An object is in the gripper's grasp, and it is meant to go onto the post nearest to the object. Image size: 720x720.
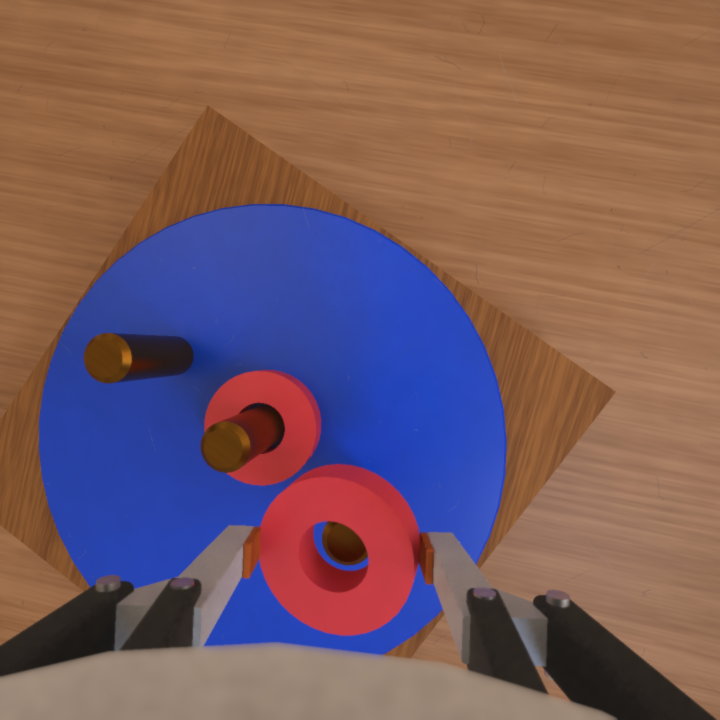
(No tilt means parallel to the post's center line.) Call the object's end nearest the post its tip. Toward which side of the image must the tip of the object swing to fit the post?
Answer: Left
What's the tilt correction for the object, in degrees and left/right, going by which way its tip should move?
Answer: 8° left
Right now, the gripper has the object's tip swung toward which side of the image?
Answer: Right
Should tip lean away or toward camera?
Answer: away
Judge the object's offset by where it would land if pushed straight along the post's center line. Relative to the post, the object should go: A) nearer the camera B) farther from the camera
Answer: B
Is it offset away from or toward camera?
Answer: Toward
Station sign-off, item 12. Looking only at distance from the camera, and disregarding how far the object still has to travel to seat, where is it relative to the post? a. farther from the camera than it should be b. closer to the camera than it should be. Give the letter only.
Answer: b
